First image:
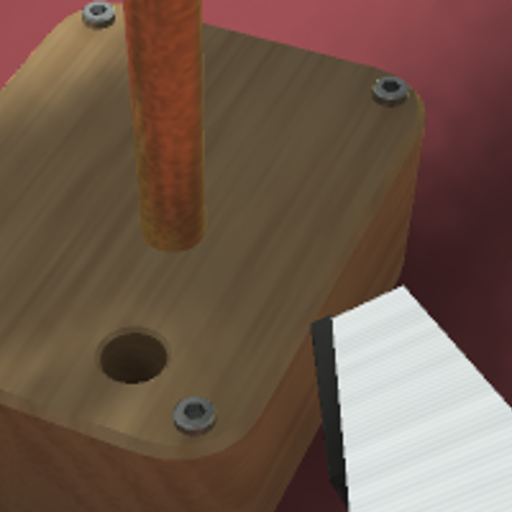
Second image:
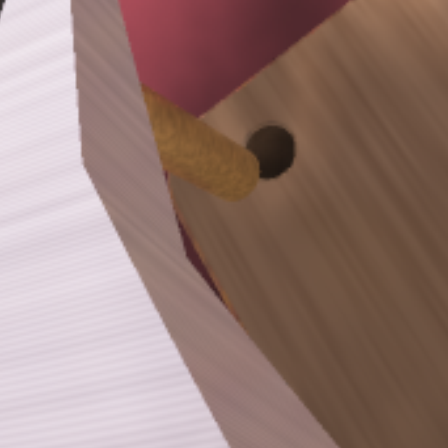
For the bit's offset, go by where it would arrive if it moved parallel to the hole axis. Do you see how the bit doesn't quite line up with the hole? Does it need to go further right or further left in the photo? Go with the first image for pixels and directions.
It needs to go further left.
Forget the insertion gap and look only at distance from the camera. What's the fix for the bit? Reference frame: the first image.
Move it toward the camera.
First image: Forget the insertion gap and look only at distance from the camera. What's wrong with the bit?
Too far from the camera.
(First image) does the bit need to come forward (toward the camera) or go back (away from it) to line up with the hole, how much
forward, 4.5 mm
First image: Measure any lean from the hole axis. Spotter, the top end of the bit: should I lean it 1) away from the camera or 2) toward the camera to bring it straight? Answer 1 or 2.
1
